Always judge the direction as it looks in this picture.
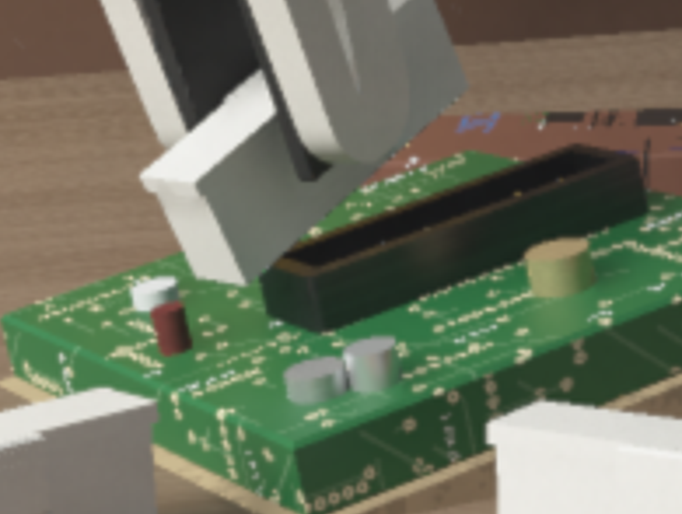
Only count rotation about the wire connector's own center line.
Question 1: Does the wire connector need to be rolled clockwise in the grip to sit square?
No
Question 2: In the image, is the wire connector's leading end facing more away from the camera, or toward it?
Away
